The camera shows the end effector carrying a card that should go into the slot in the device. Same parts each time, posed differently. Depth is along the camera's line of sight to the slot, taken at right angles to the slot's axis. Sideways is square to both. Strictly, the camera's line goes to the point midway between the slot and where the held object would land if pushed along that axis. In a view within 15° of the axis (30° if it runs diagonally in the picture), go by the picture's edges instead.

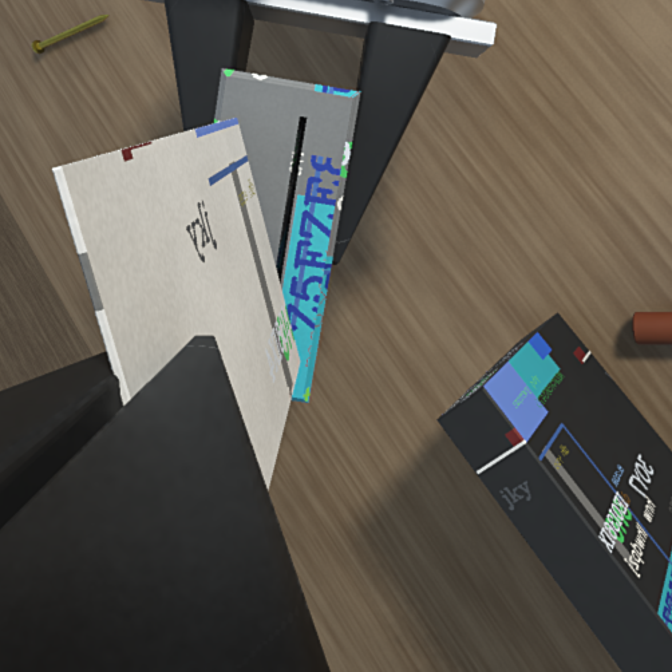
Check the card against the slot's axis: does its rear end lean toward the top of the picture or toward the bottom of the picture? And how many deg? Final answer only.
1 degree down

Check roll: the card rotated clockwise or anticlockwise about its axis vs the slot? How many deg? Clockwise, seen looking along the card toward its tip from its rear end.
23 degrees anticlockwise

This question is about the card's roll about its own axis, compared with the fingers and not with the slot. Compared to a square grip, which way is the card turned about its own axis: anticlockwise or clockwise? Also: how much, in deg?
13 degrees anticlockwise

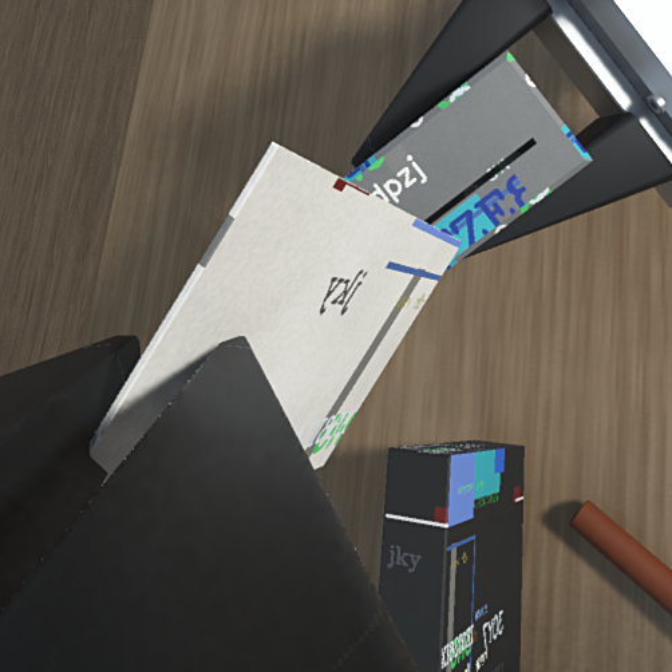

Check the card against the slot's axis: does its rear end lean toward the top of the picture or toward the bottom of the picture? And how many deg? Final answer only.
15 degrees up

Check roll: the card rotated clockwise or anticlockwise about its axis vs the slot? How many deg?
21 degrees anticlockwise

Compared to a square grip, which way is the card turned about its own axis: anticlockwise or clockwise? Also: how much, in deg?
34 degrees clockwise

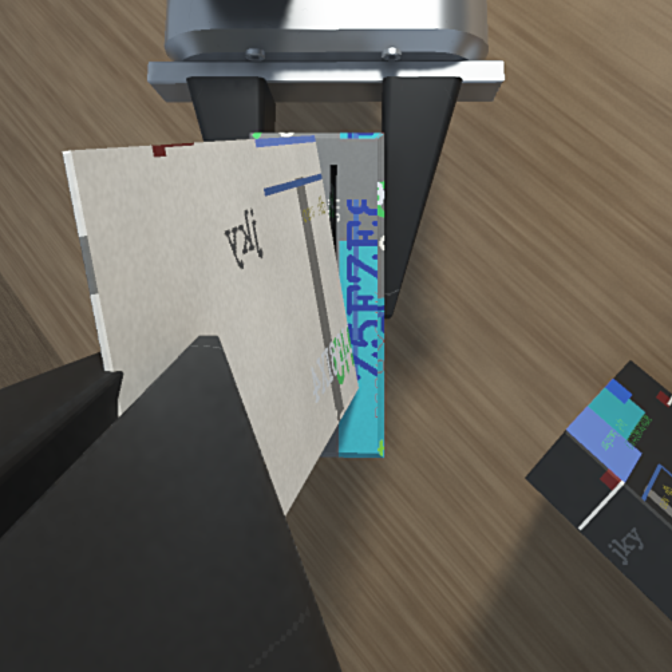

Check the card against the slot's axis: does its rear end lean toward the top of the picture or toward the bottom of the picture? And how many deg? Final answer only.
9 degrees down

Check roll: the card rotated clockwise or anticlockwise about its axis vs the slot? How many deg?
9 degrees anticlockwise

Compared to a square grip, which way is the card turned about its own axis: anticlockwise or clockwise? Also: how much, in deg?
10 degrees anticlockwise

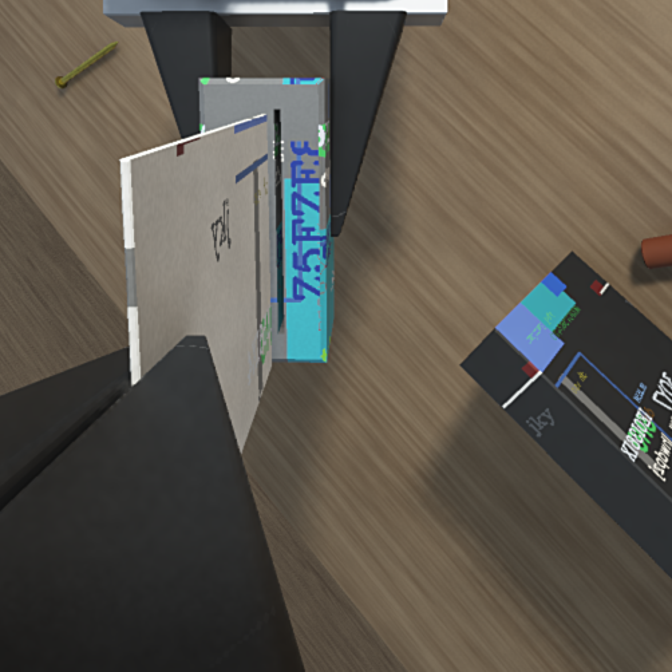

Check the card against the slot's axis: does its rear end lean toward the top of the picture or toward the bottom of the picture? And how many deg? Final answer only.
0 degrees

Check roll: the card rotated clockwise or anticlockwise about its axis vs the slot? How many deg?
0 degrees

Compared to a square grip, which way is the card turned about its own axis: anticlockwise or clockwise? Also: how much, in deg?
0 degrees

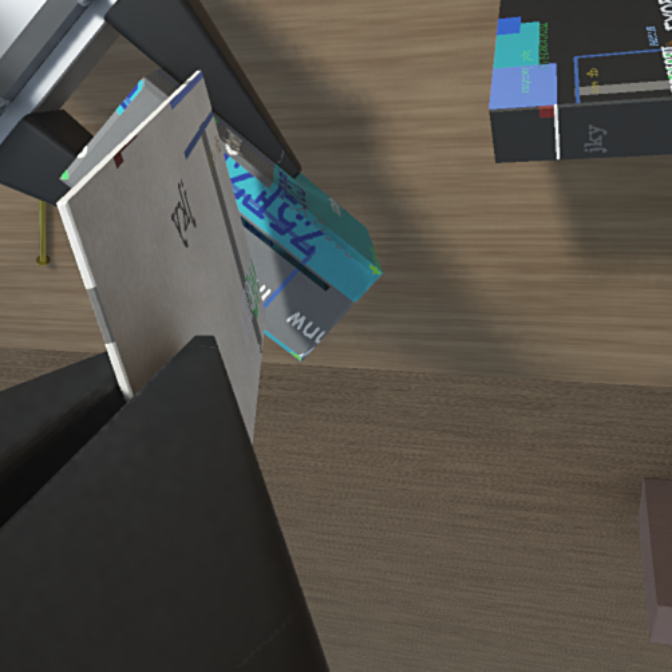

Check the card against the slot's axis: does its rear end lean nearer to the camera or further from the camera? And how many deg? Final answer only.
3 degrees further

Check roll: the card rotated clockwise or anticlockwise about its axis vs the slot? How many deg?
37 degrees clockwise

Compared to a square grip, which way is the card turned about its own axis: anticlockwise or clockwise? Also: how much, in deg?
11 degrees anticlockwise

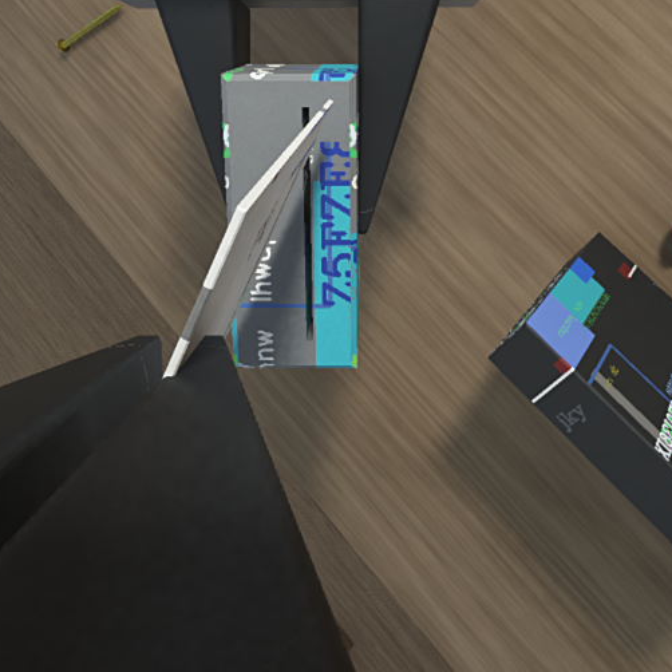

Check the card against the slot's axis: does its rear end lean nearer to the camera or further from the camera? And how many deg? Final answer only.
1 degree further

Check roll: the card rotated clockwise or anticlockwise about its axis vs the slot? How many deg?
25 degrees clockwise

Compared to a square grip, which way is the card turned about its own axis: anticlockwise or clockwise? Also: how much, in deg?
25 degrees clockwise

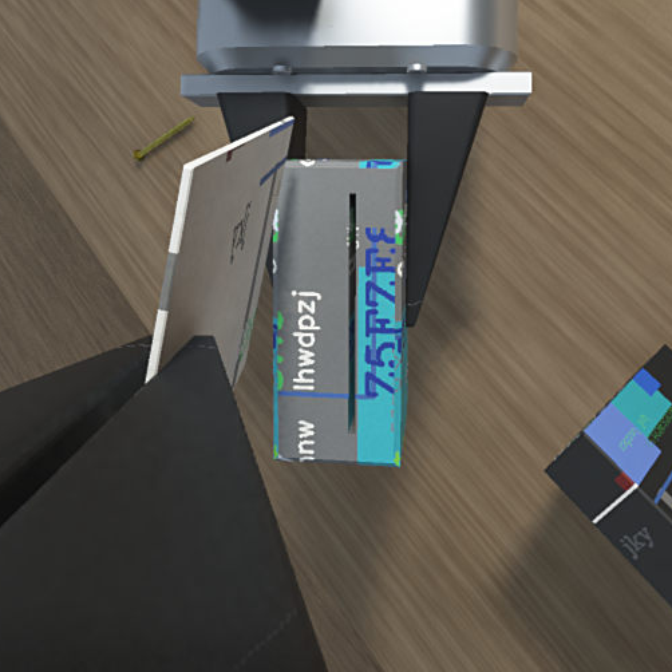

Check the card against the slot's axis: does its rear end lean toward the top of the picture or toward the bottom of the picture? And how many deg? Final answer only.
5 degrees down

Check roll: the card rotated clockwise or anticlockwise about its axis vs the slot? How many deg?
12 degrees clockwise

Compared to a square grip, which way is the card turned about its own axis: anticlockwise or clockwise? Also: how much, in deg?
12 degrees clockwise

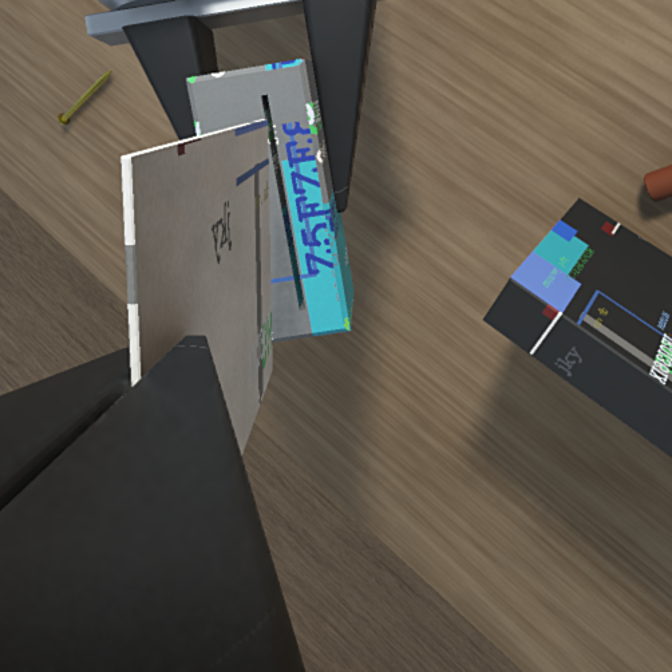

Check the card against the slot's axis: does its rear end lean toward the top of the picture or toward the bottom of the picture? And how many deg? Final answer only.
1 degree up

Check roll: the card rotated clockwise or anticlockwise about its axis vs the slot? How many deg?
9 degrees clockwise

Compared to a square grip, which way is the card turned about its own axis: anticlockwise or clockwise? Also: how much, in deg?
0 degrees
